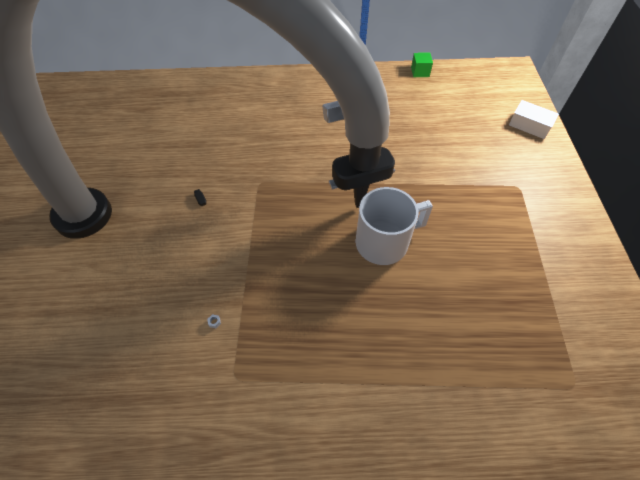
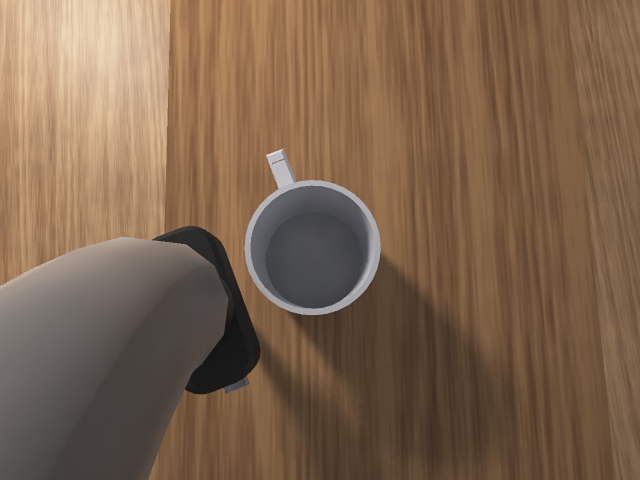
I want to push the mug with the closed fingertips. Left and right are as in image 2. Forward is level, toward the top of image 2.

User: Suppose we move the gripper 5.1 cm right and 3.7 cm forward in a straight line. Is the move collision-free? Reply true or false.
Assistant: false
